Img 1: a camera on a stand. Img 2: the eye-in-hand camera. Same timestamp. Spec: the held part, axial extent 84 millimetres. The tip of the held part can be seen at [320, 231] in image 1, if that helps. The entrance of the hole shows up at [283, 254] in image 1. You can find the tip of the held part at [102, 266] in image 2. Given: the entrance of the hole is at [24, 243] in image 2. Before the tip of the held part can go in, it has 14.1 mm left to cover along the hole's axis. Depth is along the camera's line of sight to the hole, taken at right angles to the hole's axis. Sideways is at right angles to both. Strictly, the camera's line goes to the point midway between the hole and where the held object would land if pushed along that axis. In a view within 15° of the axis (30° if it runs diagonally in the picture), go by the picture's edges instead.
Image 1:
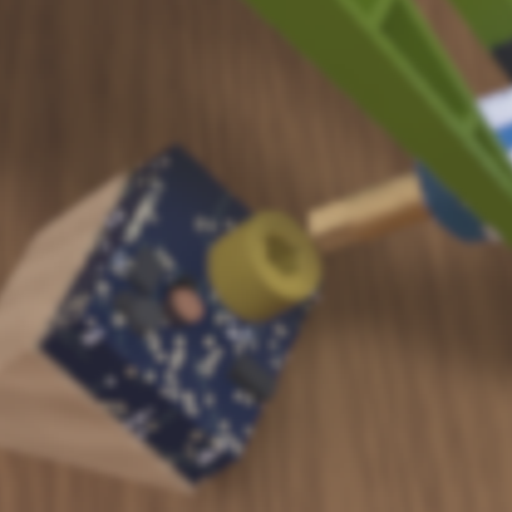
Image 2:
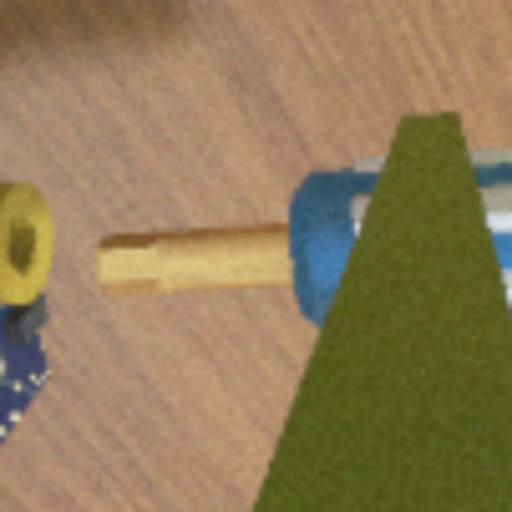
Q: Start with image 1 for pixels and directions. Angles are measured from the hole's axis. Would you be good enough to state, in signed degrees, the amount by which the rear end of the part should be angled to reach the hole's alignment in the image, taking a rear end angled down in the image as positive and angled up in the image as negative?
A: -11°
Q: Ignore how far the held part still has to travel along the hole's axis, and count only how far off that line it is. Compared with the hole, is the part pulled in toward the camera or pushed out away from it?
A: Pulled in
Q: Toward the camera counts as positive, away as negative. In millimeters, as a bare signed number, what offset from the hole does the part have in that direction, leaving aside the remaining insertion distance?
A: 3.0
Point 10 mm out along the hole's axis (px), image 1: [315, 234]
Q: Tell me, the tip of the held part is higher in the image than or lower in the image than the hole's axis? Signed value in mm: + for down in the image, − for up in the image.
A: 0.1
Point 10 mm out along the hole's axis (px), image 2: [78, 246]
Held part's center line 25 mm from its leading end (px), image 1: [419, 196]
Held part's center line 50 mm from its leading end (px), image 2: [419, 245]
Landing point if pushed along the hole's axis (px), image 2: [25, 261]
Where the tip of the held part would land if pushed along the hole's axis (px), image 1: [276, 260]
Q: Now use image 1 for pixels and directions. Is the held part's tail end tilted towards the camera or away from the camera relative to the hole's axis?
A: Away
